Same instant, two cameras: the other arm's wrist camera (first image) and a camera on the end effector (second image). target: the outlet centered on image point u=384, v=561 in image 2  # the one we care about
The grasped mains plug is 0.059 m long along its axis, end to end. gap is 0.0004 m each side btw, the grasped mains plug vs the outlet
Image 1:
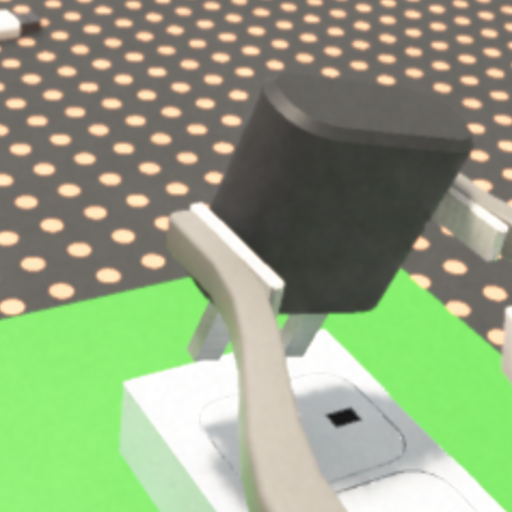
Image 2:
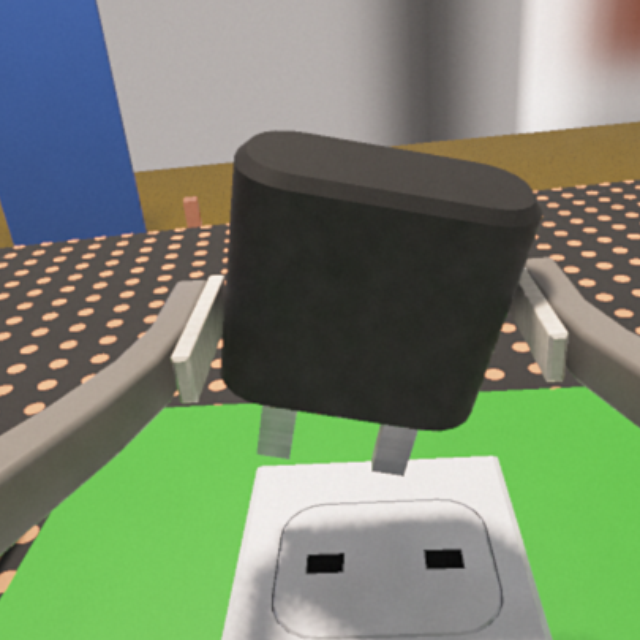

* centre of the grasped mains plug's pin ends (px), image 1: (245, 355)
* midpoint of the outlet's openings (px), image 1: (301, 430)
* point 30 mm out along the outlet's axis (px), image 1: (326, 317)
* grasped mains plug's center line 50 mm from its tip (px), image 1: (353, 151)
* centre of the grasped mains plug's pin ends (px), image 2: (330, 459)
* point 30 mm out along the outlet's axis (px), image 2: (376, 428)
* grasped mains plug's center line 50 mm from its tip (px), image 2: (379, 225)
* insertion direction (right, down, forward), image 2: [0.07, 0.89, 0.45]
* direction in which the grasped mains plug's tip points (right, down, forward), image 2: [-0.16, 0.81, 0.57]
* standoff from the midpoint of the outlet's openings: 14.5 mm
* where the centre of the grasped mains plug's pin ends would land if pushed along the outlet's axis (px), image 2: (336, 517)
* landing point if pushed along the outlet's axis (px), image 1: (237, 406)
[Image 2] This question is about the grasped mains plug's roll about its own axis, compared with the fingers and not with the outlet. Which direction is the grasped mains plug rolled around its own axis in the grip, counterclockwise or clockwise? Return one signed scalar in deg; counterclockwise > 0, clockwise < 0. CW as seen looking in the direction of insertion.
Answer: -3
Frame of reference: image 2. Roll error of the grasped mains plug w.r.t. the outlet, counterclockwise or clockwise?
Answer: clockwise
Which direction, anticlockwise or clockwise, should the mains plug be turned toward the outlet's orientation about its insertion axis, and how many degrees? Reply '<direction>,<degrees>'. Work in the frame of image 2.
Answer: anticlockwise,2
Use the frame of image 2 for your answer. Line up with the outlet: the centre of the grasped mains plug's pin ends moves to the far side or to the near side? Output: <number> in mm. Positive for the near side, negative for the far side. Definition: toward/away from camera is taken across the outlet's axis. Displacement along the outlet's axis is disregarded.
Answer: 12.5
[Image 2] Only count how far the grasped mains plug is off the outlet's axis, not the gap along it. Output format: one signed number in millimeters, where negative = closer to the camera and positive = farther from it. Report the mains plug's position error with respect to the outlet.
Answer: 12.5
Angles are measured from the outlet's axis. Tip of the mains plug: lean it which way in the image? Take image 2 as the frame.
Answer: Right
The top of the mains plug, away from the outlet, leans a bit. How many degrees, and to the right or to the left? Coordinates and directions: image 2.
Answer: 13° to the right
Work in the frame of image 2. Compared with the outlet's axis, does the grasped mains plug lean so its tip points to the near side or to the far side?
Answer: far side
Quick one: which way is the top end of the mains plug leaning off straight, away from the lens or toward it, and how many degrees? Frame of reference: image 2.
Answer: Toward the lens, 9°
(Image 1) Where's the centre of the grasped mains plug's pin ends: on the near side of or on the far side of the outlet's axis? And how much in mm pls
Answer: far side, 3.7 mm
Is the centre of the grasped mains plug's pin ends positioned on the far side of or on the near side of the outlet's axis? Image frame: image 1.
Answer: far side
